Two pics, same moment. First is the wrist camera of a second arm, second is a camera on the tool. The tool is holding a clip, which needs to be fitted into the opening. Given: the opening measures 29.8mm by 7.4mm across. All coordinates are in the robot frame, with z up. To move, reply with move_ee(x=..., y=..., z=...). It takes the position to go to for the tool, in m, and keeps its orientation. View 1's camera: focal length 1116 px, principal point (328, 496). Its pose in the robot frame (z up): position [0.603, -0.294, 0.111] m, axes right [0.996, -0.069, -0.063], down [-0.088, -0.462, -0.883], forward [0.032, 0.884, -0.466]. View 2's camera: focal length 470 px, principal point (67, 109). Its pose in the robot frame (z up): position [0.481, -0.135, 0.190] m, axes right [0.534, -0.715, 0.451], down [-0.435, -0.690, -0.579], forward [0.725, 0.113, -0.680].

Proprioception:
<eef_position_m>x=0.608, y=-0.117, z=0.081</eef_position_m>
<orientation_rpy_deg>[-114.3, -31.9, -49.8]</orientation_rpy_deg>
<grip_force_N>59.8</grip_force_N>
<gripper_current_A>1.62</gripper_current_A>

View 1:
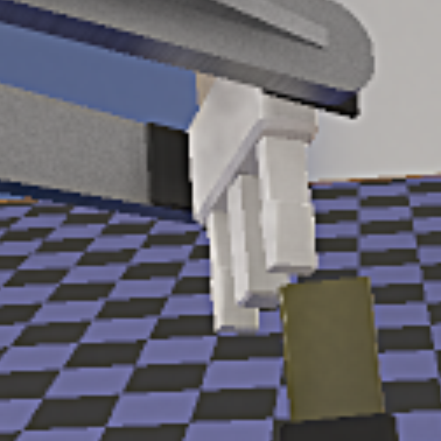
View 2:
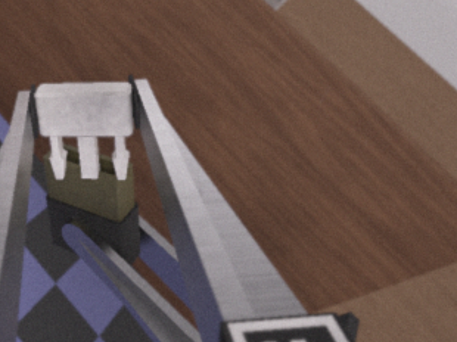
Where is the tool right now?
x=0.608, y=-0.117, z=0.081

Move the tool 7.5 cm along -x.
move_ee(x=0.533, y=-0.117, z=0.081)

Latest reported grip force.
59.8 N
